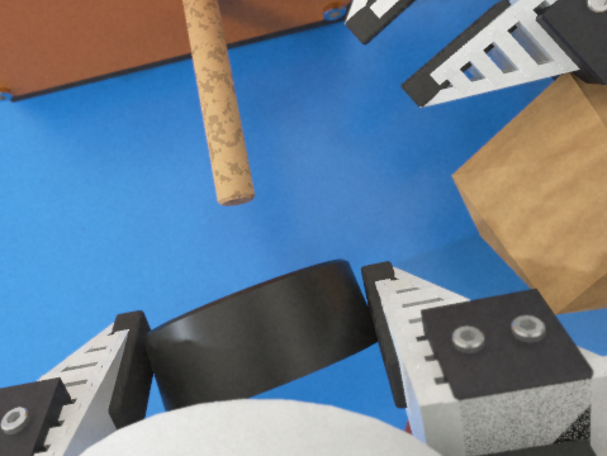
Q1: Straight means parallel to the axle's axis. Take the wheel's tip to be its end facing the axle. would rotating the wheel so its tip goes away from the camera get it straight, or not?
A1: no
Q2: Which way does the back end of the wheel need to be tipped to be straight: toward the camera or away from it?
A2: The back end needs to be tipped away from the camera.
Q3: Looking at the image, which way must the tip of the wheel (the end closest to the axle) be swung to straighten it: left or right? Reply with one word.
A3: right
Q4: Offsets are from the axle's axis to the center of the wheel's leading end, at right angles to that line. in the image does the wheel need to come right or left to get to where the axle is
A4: right
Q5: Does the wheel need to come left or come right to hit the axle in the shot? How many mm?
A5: Right, 1.6 mm
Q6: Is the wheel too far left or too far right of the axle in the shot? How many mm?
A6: Left, 1.6 mm
